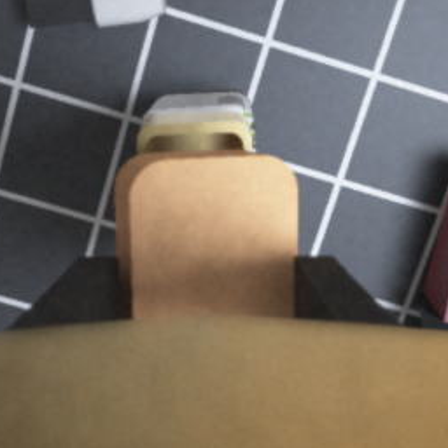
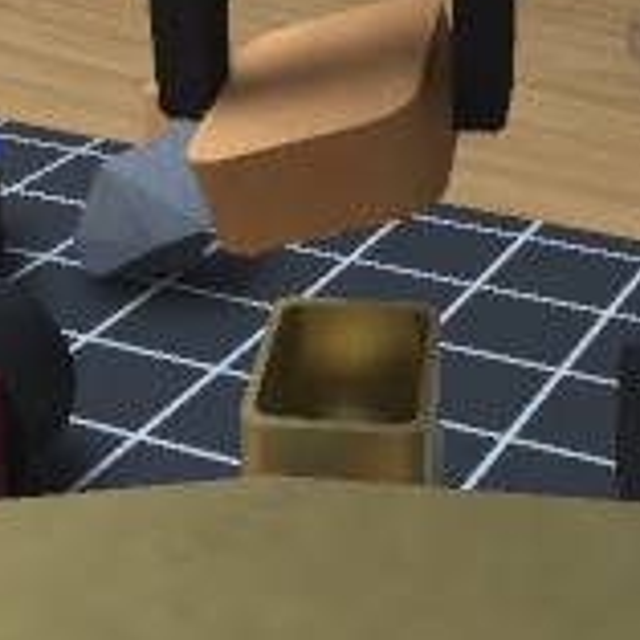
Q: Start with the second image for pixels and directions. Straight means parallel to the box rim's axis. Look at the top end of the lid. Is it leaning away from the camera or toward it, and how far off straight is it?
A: Toward the camera, 2 degrees
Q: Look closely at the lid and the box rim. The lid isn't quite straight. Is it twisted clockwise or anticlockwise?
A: clockwise
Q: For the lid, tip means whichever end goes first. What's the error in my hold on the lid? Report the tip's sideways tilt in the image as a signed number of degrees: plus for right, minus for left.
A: 19°
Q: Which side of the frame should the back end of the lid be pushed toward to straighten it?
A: Right
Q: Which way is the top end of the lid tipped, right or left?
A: It's tipped left.
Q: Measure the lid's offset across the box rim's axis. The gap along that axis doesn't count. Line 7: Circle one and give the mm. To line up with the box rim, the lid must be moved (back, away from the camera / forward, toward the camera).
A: Forward, toward the camera, 4.6 mm
